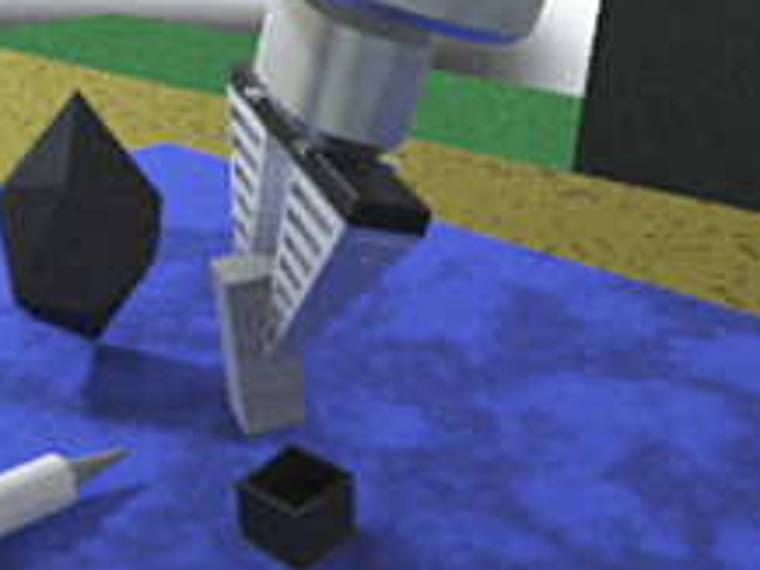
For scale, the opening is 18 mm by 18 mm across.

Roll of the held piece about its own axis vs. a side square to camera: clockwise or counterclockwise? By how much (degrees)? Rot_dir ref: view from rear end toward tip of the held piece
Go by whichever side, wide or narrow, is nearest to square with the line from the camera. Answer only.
Counterclockwise, 13°
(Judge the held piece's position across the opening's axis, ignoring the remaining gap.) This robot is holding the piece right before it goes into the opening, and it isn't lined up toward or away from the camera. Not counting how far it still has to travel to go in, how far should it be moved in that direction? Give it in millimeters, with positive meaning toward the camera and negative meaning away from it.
+17.3 mm
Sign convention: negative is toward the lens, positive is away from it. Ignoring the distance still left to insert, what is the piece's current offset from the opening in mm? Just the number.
17.3
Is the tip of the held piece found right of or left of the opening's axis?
Left
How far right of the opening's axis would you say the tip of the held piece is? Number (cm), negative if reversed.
-0.55
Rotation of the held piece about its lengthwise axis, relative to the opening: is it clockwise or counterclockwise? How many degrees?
Clockwise, 30°
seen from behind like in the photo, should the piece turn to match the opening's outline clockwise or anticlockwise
anticlockwise
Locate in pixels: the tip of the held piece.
(268, 413)
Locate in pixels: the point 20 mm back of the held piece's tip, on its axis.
(259, 345)
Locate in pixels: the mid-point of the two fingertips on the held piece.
(262, 333)
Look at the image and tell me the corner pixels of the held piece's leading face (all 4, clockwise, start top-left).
(231, 406), (288, 392), (306, 421), (247, 436)
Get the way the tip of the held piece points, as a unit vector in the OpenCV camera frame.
[0.06, 0.84, 0.55]
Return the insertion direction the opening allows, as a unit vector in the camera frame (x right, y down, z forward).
[0.01, 0.81, 0.58]
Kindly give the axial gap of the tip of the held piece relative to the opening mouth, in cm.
0.82 cm
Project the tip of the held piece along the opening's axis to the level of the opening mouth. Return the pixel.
(270, 439)
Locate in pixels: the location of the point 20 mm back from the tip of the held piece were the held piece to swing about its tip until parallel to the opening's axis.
(263, 347)
